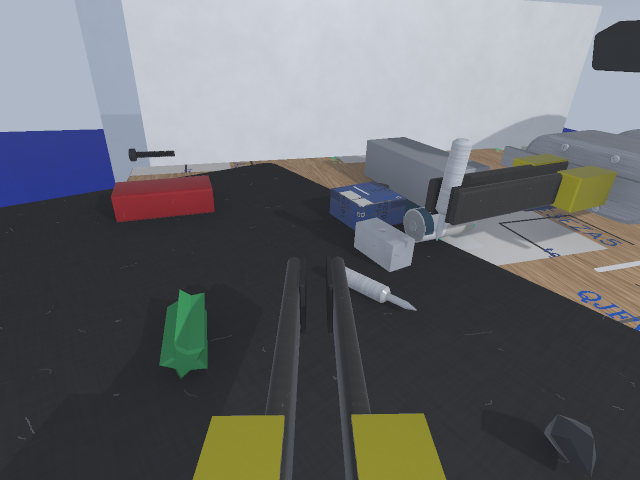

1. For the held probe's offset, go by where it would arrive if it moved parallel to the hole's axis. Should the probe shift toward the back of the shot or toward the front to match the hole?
Toward the back
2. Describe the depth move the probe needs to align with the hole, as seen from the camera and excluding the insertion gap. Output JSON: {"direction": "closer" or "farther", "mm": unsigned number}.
{"direction": "farther", "mm": 21.7}
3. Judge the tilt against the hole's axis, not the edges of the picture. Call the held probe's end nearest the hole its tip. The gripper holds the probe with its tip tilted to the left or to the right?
The tip is tilted to the left.
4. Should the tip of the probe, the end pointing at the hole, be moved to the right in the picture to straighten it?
Yes
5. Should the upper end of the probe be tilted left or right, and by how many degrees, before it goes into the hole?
Left, 3.2 degrees
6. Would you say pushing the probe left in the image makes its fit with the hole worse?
No
